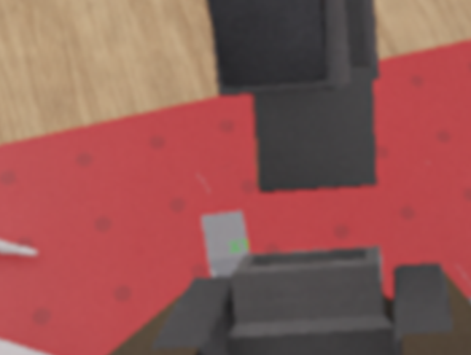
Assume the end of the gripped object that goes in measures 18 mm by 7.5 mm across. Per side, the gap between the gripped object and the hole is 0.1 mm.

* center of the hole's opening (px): (308, 257)
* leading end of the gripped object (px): (315, 186)
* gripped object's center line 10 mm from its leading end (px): (313, 122)
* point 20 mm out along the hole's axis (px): (297, 130)
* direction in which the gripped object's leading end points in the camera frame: [0.04, 0.99, 0.14]
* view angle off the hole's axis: 77°
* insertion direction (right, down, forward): [0.08, 0.99, 0.14]
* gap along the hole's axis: 11.0 mm
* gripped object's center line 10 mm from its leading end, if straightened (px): (310, 122)
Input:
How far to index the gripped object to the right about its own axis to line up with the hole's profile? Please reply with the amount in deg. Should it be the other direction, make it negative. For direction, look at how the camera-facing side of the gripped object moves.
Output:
-12
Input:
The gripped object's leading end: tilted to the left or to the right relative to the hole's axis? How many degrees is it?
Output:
left, 2°
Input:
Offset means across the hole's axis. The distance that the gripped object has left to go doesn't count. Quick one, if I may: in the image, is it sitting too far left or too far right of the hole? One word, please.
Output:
right
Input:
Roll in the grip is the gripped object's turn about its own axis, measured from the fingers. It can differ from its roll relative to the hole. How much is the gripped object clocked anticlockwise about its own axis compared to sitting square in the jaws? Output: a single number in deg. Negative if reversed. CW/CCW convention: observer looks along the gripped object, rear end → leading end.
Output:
+23
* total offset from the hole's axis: 2.1 mm
